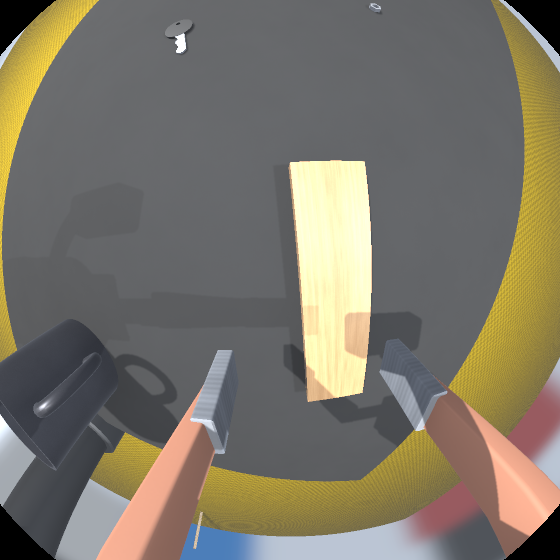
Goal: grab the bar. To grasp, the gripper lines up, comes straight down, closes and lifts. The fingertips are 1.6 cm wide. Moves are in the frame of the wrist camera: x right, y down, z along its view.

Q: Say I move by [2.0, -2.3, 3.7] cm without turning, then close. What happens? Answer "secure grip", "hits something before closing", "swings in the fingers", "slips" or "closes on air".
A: closes on air

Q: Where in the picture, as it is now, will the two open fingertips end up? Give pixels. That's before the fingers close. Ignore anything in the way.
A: [281, 306] and [387, 300]

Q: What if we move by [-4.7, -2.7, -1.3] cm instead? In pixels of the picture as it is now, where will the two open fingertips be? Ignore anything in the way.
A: [123, 304] and [280, 302]

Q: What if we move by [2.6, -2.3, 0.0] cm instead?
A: [297, 316] and [430, 305]
